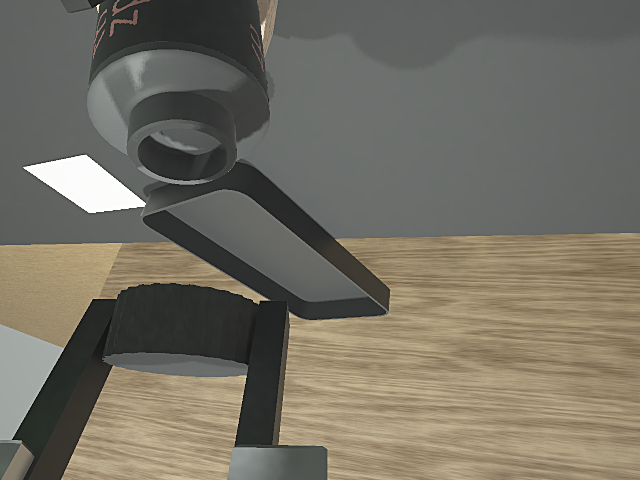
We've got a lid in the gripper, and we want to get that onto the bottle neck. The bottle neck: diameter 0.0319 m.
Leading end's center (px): (192, 306)
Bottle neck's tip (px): (183, 156)
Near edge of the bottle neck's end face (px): (183, 123)
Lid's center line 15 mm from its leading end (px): (183, 363)
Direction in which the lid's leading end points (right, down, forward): [0.03, -0.89, 0.45]
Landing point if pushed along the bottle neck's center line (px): (191, 169)
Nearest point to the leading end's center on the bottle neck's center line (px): (183, 298)
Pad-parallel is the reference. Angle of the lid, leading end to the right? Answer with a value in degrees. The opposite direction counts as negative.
+1
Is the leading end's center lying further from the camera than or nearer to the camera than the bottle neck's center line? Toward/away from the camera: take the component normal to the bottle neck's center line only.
Further
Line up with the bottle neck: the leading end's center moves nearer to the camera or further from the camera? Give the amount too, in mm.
Nearer, 7 mm
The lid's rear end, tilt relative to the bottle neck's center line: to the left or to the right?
Left
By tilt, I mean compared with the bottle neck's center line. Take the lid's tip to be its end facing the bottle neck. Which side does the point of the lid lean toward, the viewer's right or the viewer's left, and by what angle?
The viewer's right, 9°
